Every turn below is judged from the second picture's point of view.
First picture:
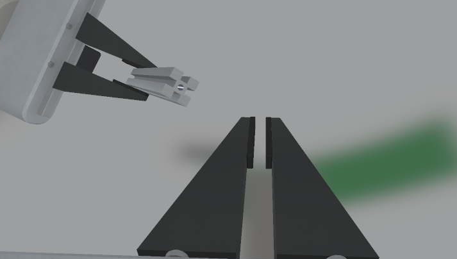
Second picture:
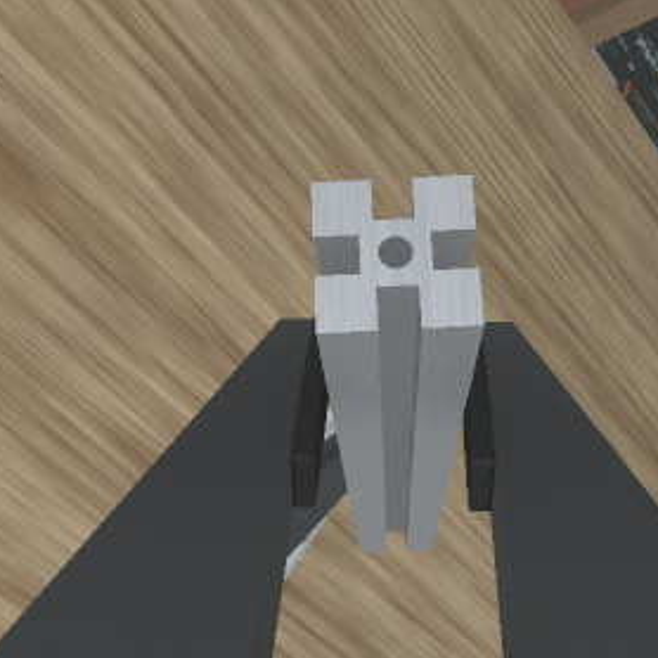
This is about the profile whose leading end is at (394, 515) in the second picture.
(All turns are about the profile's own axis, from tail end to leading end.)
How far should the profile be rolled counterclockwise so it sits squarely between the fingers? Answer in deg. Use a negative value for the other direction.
-4.2

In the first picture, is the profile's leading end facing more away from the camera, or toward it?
toward
